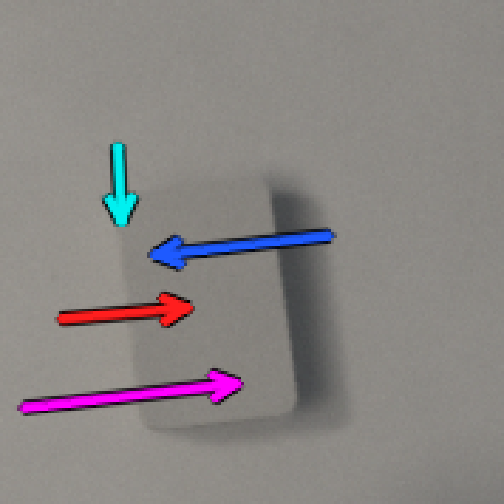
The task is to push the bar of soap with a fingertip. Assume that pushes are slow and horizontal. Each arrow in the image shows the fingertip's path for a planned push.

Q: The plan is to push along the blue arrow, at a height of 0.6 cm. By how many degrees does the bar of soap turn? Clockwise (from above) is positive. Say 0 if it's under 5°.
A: -39

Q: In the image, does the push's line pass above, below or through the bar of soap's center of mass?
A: Above it

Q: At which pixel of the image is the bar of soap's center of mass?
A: [203, 305]

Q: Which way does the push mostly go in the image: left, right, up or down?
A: left

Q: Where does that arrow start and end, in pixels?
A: From [328, 235] to [156, 254]
